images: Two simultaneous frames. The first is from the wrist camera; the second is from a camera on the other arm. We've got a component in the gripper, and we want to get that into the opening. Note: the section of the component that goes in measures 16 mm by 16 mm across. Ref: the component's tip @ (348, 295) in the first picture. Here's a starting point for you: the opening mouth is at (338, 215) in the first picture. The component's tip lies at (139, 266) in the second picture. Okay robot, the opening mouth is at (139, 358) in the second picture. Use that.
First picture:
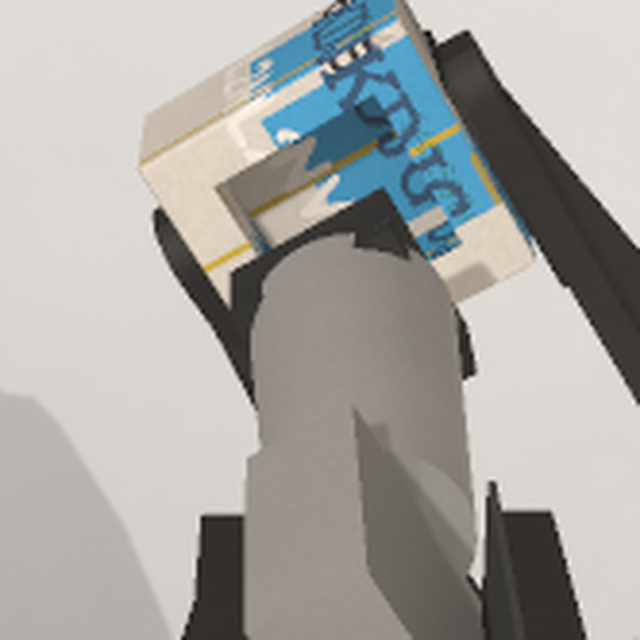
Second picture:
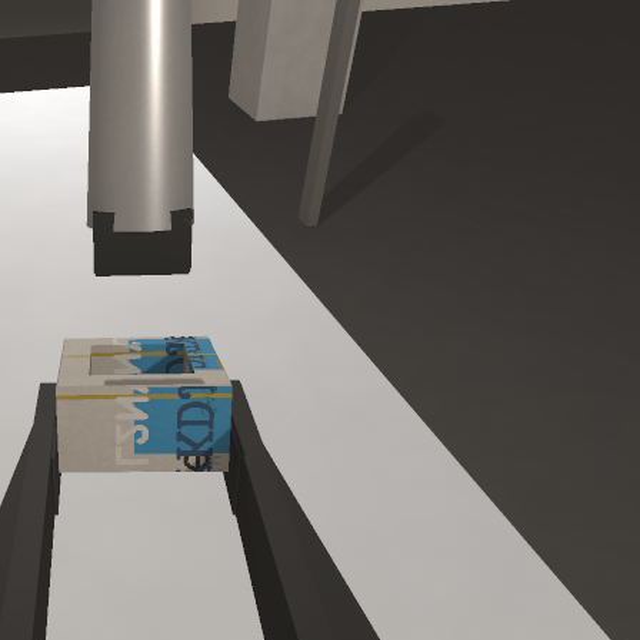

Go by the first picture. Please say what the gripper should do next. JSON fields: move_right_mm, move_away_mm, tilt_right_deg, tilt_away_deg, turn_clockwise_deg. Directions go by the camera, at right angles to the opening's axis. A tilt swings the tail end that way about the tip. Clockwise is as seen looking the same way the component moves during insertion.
{"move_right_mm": -0.3, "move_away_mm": -0.7, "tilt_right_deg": 0, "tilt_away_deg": 0, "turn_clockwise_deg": 0}
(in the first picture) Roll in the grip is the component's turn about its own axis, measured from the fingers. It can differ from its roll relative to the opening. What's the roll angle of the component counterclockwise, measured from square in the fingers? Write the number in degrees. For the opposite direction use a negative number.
30
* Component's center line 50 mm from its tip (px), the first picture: (377, 592)
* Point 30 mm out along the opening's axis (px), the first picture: (349, 350)
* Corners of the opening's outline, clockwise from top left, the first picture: (213, 187), (374, 93), (462, 244), (304, 329)
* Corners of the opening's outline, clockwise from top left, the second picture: (90, 345), (183, 343), (194, 373), (89, 375)
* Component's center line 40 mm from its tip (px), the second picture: (141, 15)
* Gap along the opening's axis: 17.2 mm
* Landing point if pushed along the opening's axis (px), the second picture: (139, 359)
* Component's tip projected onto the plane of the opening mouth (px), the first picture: (342, 222)
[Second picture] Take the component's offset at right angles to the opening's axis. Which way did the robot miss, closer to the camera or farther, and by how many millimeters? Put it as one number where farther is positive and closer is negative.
-0.8 mm
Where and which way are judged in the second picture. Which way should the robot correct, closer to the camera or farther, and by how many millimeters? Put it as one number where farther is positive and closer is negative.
+0.8 mm
